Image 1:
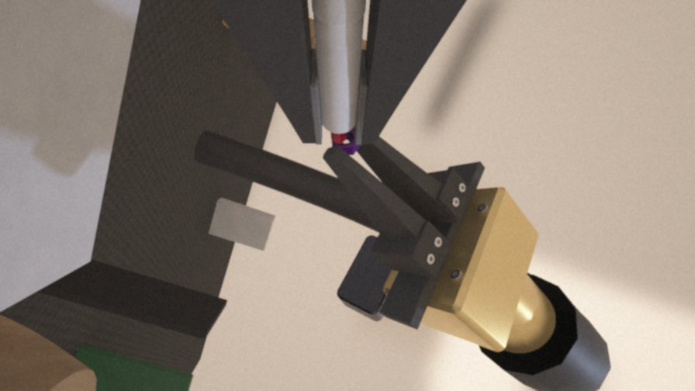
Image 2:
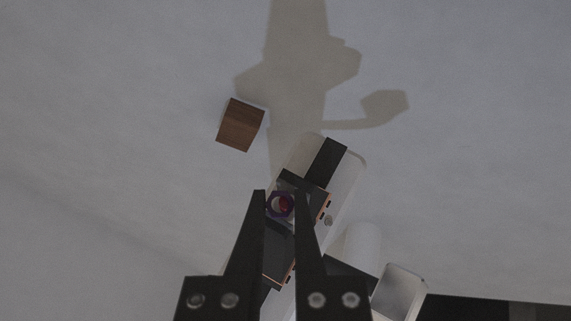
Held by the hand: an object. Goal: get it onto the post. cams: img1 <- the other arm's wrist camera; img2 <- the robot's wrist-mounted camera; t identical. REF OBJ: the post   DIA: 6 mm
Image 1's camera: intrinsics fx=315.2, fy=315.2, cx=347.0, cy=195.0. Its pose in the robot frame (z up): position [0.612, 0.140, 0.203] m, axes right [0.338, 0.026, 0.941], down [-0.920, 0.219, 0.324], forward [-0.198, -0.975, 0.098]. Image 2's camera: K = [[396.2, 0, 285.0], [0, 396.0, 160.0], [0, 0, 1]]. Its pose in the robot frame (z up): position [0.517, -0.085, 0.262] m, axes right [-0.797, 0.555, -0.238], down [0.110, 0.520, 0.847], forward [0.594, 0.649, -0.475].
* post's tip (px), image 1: (338, 137)
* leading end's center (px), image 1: (345, 136)
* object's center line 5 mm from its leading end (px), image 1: (346, 145)
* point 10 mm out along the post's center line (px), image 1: (338, 152)
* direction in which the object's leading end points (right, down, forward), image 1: [-0.02, -0.55, -0.83]
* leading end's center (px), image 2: (279, 205)
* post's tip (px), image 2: (286, 201)
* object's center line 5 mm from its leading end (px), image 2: (280, 203)
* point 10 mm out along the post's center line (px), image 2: (285, 195)
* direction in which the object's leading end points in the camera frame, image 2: [-0.08, 0.19, 0.98]
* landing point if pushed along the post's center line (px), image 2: (279, 205)
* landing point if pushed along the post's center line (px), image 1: (345, 134)
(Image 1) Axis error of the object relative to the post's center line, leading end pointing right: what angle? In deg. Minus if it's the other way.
-3
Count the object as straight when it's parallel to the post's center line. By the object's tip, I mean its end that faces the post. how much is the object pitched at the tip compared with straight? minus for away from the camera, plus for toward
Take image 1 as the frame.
-8°
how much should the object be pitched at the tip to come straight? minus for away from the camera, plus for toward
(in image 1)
+8°
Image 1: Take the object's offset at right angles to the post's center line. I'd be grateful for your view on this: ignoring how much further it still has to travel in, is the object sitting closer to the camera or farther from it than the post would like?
farther
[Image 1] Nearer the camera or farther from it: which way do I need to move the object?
Nearer the camera.
